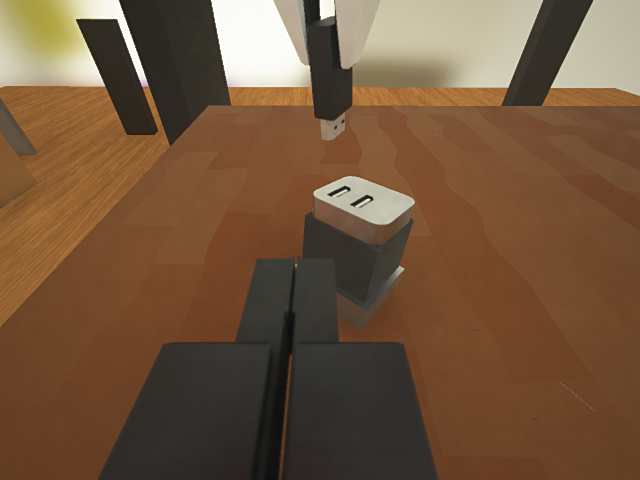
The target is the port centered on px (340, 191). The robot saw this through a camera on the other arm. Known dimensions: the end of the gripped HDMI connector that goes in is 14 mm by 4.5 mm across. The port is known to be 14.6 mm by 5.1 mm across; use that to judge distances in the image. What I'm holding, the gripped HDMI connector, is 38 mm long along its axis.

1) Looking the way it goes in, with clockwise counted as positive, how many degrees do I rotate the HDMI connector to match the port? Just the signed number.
+8
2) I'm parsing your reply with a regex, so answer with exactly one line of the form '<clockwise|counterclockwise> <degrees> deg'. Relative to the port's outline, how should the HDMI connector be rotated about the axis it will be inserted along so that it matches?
clockwise 8 deg
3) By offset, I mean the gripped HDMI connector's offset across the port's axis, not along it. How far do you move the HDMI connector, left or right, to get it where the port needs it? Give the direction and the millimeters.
5.6 mm right
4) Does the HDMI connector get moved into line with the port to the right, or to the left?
right
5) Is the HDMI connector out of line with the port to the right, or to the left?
left
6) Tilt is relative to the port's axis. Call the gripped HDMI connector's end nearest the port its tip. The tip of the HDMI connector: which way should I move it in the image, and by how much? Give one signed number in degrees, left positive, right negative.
8°
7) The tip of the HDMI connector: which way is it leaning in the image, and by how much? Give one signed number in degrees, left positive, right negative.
-8°
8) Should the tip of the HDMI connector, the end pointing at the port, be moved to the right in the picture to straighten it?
No
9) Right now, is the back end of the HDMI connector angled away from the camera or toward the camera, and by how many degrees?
Toward the camera, 11 degrees
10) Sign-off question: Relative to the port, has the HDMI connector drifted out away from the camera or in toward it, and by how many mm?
Out away from the camera, 2.0 mm
